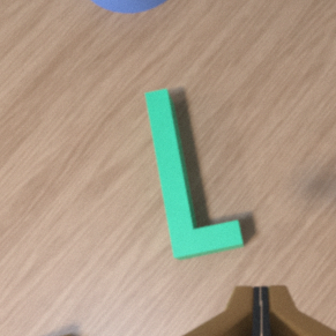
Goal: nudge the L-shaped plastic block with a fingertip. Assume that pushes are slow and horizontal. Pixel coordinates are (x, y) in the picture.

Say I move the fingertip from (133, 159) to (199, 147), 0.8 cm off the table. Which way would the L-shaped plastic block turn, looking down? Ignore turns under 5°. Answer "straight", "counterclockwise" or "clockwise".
clockwise
